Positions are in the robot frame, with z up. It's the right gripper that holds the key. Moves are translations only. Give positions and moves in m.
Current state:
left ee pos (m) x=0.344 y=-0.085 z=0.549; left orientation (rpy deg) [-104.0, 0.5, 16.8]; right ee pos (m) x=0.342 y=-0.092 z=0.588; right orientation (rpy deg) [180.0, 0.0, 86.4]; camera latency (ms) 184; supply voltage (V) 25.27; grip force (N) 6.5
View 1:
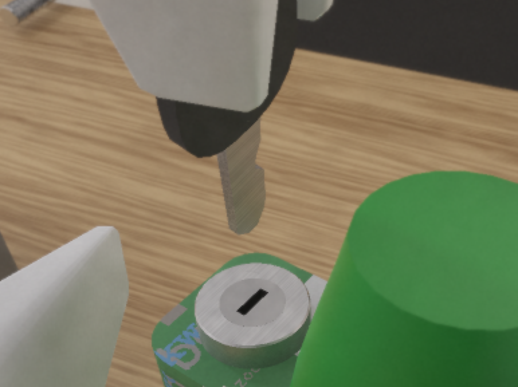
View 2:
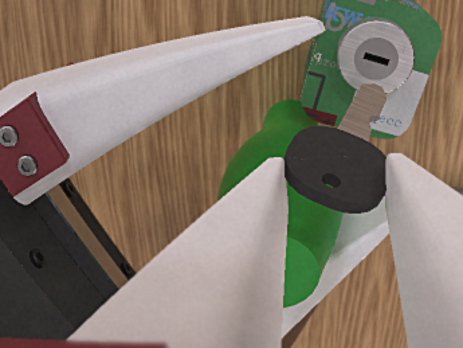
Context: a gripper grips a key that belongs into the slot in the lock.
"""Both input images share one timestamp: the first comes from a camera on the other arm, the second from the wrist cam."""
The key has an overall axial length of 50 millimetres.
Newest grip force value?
6.5 N
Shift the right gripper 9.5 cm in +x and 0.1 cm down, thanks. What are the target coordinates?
x=0.437 y=-0.092 z=0.587
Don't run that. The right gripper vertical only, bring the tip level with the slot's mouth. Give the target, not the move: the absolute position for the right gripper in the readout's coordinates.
x=0.342 y=-0.092 z=0.565
